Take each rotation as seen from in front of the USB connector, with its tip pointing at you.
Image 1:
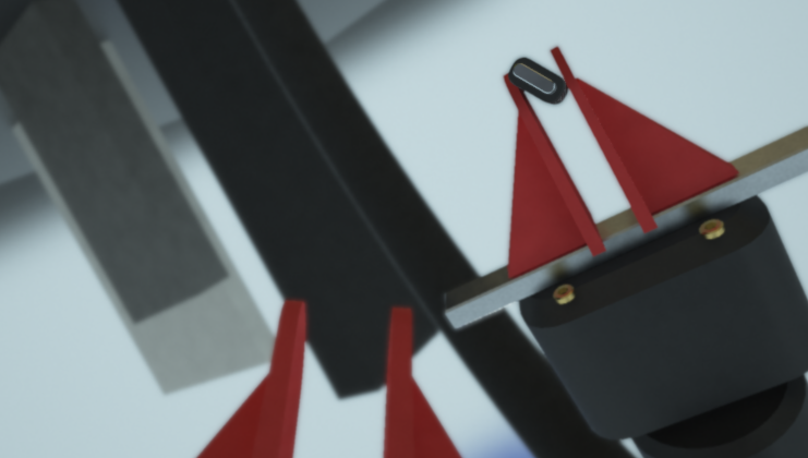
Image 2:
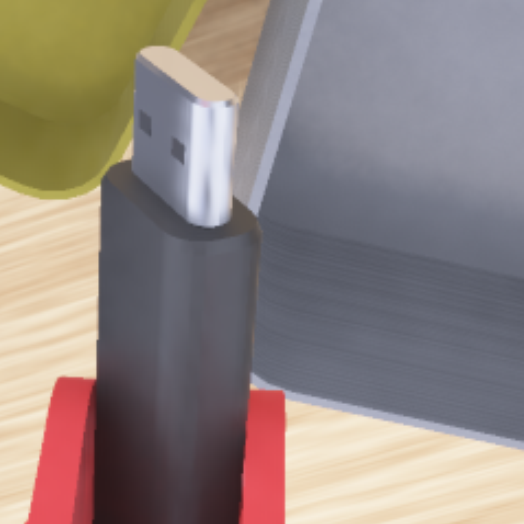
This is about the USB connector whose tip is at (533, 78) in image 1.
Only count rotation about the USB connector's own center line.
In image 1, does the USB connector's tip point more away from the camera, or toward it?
toward
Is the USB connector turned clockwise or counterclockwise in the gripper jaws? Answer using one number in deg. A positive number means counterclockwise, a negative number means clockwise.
31
